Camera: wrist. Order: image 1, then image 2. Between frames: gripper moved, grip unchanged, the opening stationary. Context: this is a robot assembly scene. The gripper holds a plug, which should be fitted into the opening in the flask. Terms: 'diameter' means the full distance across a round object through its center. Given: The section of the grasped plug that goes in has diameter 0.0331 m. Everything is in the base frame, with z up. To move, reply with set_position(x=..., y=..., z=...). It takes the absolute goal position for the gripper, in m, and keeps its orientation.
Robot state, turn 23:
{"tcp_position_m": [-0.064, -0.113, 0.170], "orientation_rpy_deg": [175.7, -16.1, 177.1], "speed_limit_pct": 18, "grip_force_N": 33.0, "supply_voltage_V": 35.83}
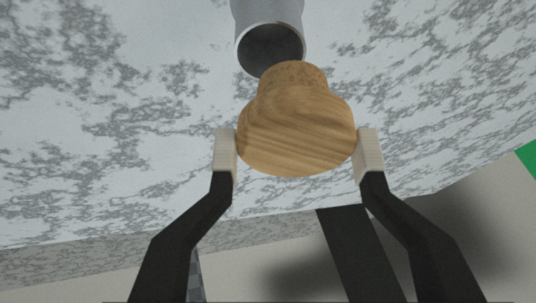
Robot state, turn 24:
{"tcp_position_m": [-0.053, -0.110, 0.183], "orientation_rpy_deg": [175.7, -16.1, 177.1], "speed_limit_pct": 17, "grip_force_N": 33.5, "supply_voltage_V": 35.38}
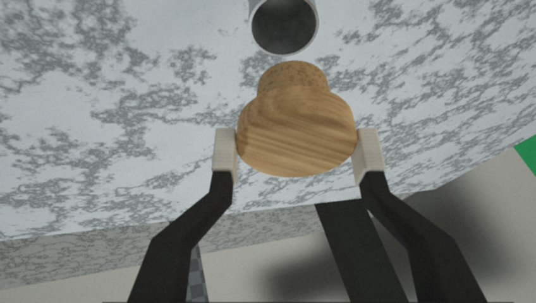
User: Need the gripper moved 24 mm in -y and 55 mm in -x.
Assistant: set_position(x=-0.108, y=-0.134, z=0.183)
